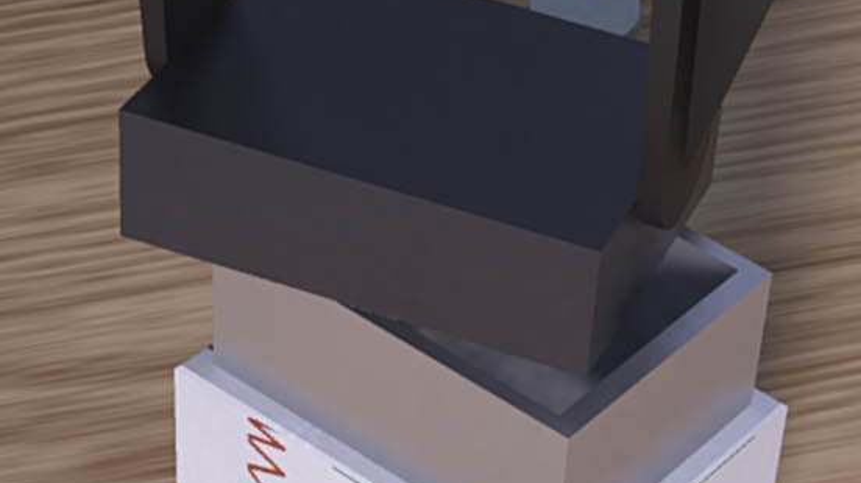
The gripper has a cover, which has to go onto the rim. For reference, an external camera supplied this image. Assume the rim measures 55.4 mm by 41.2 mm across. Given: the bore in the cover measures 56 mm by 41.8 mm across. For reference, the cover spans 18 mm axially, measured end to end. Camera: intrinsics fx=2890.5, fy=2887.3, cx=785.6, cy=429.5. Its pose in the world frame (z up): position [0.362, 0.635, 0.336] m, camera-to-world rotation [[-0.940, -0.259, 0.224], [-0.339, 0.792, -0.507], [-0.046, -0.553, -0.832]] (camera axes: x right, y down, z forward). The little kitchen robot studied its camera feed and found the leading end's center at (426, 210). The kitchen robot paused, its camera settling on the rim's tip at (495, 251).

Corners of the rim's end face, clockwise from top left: (212, 228), (430, 86), (772, 273), (568, 439)
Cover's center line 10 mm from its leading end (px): (430, 143)
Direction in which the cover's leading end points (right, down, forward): [-0.13, 0.78, 0.61]
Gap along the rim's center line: 2.2 mm
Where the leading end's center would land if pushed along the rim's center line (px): (425, 224)

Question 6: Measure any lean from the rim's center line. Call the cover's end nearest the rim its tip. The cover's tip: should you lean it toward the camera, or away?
away

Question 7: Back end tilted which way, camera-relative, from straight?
Away from the camera.

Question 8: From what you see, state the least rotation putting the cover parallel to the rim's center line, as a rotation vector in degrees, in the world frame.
[-4, -1, -1]

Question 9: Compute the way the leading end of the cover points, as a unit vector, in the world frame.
[0.06, 0.35, -0.94]

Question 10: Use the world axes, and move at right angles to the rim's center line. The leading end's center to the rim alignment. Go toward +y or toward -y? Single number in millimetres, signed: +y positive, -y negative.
0.7

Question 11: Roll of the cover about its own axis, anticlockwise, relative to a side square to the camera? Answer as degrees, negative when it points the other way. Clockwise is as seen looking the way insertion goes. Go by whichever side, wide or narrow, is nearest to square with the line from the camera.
-21

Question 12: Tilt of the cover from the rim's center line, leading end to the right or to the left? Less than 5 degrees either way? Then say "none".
none

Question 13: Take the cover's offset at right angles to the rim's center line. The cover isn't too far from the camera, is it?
Yes, it is.

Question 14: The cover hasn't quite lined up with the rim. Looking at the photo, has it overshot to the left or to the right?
It has overshot to the left.

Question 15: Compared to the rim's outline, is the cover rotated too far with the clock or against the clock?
against

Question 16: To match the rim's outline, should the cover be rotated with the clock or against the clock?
with
